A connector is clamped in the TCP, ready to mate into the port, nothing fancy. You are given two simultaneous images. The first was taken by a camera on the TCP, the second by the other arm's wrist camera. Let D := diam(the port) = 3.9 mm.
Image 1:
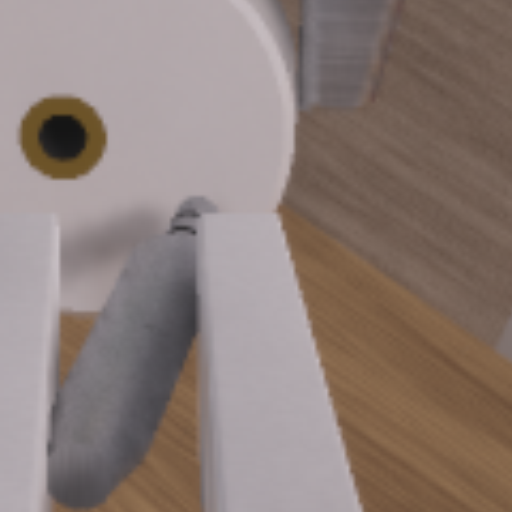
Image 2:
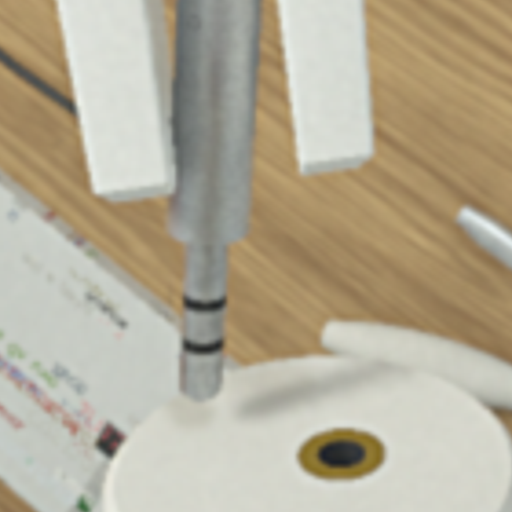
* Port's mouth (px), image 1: (62, 137)
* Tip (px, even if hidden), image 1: (198, 215)
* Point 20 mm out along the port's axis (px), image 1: (32, 212)
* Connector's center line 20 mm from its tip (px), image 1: (156, 306)
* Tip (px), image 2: (200, 393)
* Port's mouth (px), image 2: (341, 454)
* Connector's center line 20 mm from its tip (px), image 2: (211, 155)
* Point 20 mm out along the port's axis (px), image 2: (332, 211)
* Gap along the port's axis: 3 mm
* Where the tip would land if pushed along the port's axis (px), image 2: (201, 426)
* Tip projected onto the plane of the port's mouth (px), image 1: (200, 204)
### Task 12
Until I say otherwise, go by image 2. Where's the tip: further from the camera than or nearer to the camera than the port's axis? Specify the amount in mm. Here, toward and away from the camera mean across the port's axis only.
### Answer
Further, 5 mm
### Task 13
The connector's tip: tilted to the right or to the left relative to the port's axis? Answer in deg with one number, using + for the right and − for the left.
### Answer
-5
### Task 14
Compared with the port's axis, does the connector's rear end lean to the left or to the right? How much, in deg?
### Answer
Right, 5°
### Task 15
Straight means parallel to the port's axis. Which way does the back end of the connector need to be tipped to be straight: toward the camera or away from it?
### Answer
The back end needs to be tipped toward the camera.
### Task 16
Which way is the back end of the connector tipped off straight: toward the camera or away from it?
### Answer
The back end is tipped away from the camera.
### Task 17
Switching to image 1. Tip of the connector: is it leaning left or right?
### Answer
Right.
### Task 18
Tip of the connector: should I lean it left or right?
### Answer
Left.
